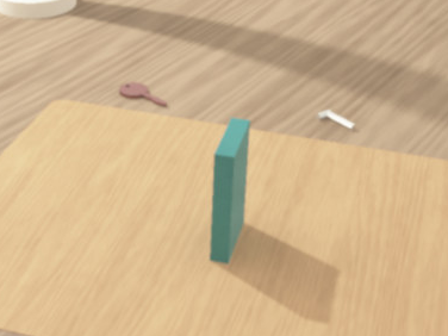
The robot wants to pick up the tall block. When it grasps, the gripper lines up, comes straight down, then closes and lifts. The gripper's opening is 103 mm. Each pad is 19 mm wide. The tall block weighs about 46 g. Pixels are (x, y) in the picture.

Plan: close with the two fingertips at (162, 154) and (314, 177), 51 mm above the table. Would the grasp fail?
No.
